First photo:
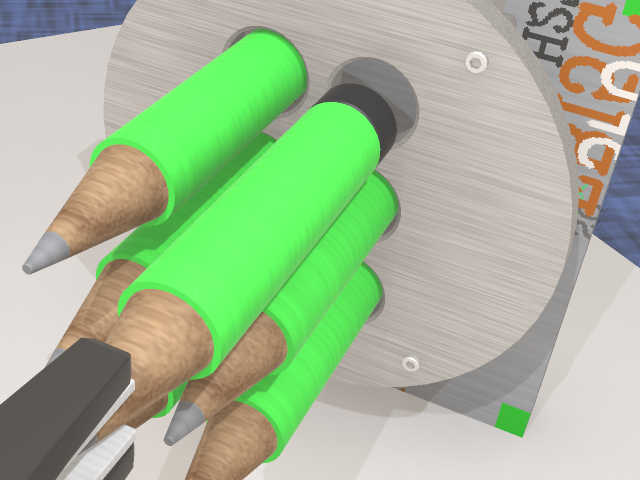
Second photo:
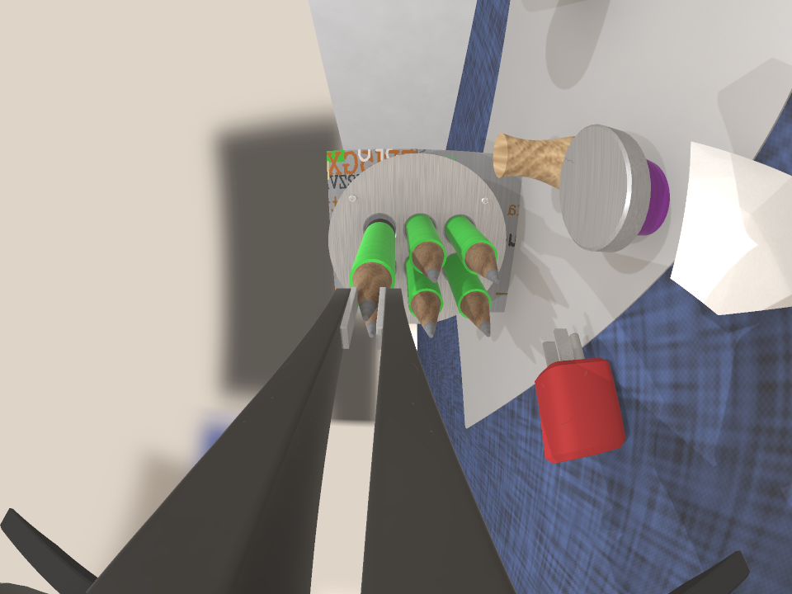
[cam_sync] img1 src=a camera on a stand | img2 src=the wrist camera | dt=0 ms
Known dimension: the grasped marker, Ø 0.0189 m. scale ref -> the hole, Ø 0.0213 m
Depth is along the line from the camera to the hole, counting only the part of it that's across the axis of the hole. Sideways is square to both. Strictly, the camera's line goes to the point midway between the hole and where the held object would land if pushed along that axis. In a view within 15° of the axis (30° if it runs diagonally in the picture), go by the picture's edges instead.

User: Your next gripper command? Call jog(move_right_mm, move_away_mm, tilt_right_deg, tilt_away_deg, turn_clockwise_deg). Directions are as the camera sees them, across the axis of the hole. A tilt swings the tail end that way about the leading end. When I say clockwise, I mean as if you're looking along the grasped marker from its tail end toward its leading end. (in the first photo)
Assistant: jog(-0.4, -0.6, 0, 0, 0)
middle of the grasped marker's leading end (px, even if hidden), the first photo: (358,121)
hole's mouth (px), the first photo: (370,105)
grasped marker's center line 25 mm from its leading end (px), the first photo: (310,174)
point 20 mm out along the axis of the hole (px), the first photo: (335,143)
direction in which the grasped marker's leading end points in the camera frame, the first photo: [0.41, -0.52, 0.75]
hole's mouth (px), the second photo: (380,229)
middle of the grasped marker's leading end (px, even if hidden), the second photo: (380,232)
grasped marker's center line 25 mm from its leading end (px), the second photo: (378,243)
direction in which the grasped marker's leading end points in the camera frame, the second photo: [0.00, -0.45, 0.89]
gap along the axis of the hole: 7.4 mm
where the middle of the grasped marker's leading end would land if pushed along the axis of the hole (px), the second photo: (381,229)
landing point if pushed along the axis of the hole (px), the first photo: (370,108)
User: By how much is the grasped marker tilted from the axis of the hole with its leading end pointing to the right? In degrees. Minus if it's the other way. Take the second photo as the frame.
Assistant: 0
